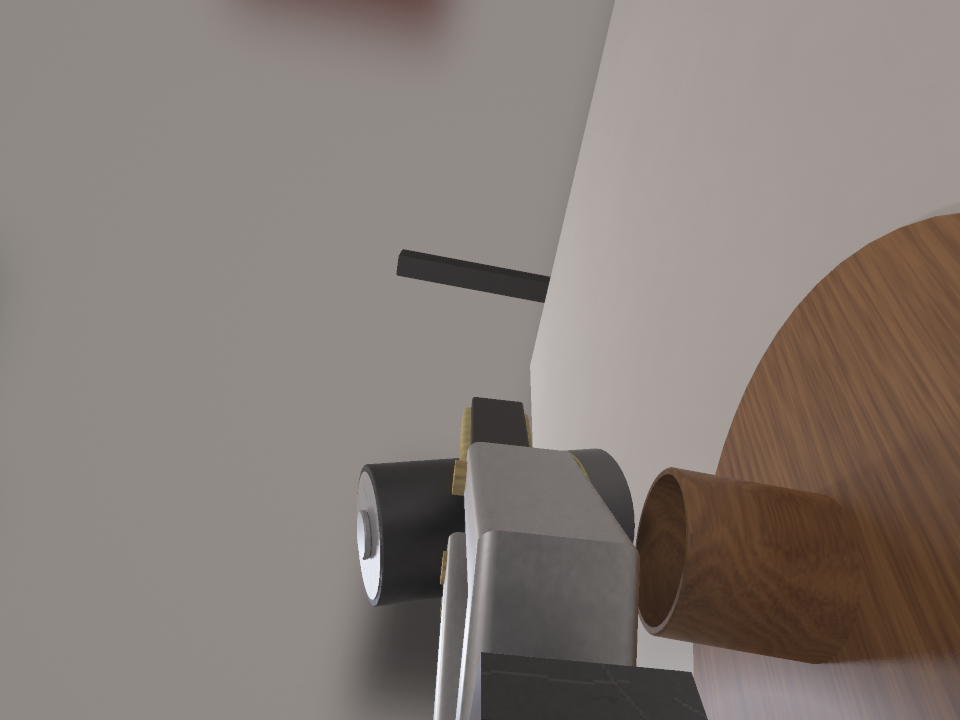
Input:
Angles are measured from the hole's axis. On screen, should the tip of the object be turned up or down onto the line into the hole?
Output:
down
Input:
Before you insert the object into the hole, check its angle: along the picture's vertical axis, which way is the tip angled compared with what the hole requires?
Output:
Up
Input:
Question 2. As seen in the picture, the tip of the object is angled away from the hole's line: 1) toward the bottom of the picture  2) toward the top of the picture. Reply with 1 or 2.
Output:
2
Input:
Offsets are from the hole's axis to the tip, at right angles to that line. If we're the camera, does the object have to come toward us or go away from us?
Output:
toward us
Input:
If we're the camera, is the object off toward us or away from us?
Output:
away from us
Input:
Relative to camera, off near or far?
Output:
Far
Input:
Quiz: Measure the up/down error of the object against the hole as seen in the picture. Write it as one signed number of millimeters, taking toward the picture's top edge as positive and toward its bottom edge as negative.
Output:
+5 mm
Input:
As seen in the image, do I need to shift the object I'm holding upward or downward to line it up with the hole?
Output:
downward
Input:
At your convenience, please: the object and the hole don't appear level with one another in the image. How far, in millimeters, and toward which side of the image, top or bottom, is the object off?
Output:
Toward the top, 5 mm
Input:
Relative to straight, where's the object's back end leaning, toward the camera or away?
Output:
It's leaning toward the camera.
